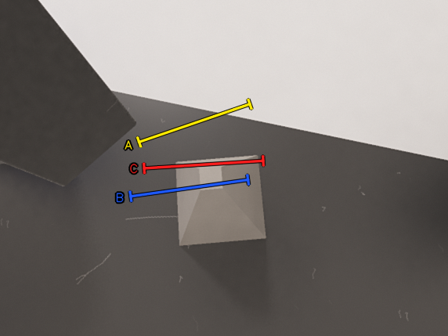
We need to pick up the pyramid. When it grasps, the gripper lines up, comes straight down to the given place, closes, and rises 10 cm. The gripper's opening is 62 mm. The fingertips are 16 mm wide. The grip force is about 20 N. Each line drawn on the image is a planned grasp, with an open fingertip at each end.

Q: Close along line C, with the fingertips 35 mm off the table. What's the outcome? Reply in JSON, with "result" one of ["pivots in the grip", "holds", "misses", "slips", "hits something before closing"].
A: {"result": "holds"}
